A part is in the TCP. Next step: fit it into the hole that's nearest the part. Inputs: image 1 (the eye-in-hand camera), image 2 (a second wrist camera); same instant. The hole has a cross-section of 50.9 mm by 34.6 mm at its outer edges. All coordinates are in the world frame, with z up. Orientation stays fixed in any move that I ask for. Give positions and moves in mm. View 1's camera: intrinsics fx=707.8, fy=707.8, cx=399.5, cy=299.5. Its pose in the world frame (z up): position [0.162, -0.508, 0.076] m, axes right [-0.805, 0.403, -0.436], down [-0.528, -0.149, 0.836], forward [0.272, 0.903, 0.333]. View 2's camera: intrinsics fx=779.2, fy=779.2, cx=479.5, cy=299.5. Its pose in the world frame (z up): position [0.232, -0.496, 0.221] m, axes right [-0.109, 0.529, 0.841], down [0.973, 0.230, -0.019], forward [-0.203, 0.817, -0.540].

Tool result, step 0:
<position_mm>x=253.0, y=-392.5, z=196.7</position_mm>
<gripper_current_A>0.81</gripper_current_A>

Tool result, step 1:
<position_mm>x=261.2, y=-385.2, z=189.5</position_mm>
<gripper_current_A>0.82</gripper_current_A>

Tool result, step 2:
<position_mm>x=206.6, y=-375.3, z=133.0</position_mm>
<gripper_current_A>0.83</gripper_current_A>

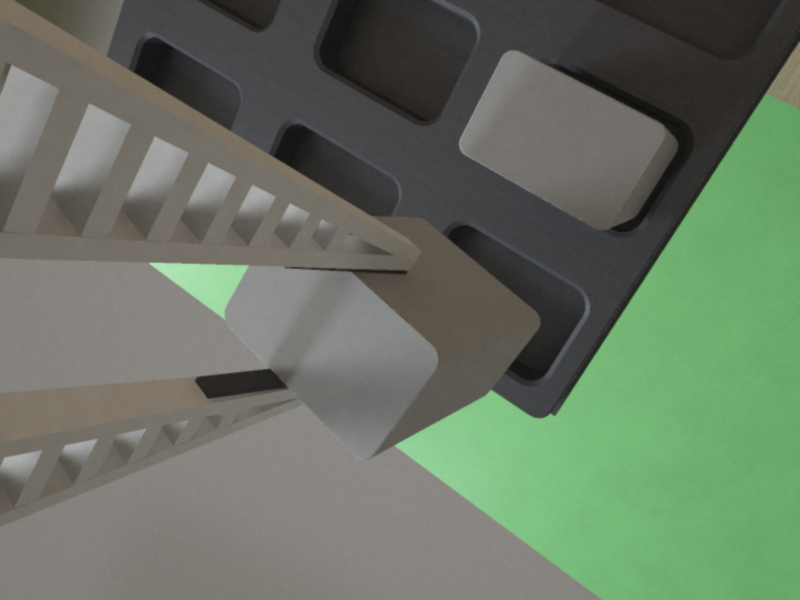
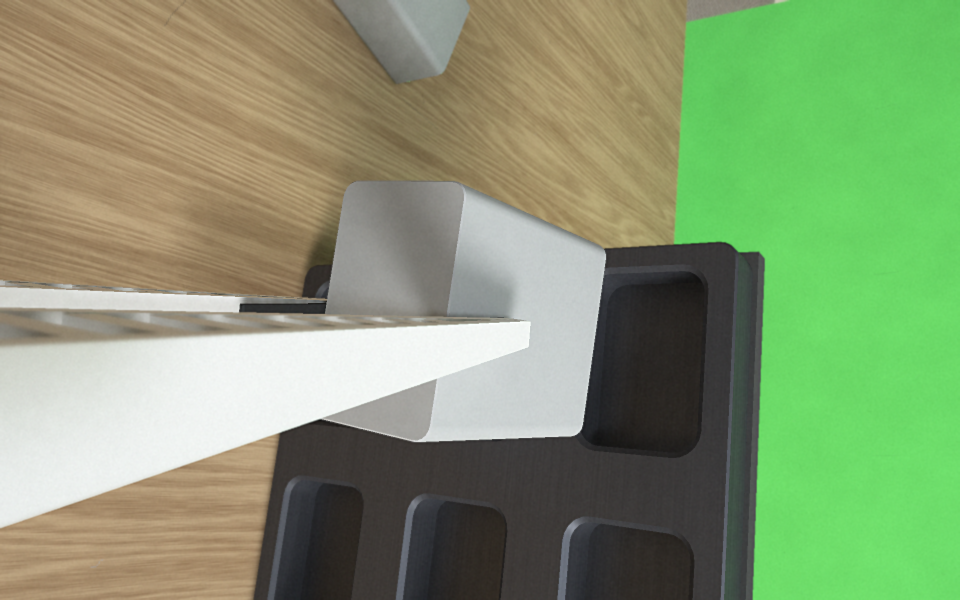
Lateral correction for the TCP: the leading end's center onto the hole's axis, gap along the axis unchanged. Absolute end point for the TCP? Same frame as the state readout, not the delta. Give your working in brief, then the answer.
Now at x=206.6, y=-375.3, z=133.0
Move by x=-2.5, y=0.0, z=6.1
x: 206.6 - 2.5 = 204.1
y: -375.3 + 0.0 = -375.3
z: 133.0 + 6.1 = 139.1
Answer: x=204.1, y=-375.3, z=139.1
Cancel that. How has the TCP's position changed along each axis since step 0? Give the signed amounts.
x=-46.4, y=17.2, z=-63.7
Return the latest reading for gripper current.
0.83 A
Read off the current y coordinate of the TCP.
-375.3
